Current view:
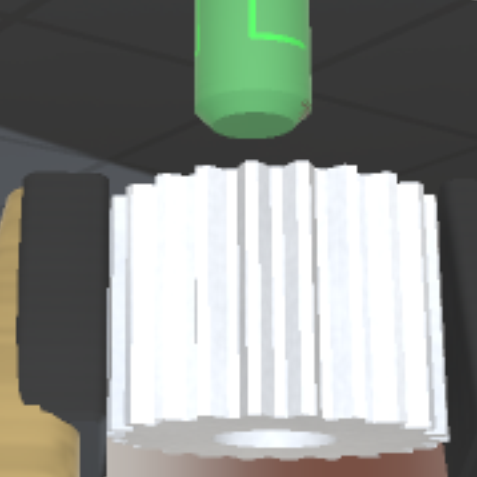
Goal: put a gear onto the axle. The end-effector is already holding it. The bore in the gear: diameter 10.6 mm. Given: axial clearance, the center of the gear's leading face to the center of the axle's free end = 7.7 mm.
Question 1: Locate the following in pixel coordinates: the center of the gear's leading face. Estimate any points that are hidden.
(270, 210)
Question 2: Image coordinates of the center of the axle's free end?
(253, 125)
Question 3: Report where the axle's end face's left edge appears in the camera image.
(212, 126)
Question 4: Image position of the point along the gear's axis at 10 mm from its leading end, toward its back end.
(272, 322)
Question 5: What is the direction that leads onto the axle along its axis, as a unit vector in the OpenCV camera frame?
[0.03, -0.95, 0.30]
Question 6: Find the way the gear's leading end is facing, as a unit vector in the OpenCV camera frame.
[0.03, -0.95, 0.30]
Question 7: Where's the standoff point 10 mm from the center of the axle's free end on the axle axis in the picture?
(254, 234)
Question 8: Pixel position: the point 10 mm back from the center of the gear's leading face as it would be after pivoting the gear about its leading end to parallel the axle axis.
(272, 322)
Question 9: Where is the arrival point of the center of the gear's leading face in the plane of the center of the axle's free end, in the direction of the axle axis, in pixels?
(268, 126)
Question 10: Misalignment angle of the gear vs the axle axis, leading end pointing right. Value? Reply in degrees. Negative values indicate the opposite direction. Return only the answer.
0
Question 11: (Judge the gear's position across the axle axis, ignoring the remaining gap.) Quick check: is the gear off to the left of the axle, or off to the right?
It's off to the right.
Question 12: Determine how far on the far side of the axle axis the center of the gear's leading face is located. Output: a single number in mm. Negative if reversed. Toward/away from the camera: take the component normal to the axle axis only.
0
